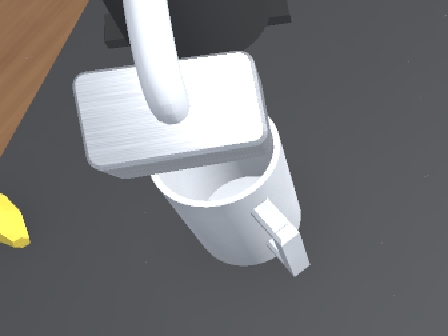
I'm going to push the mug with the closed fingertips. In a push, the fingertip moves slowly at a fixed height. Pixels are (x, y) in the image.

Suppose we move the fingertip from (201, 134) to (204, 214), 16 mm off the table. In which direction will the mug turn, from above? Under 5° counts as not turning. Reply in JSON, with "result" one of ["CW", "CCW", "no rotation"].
{"result": "CCW"}
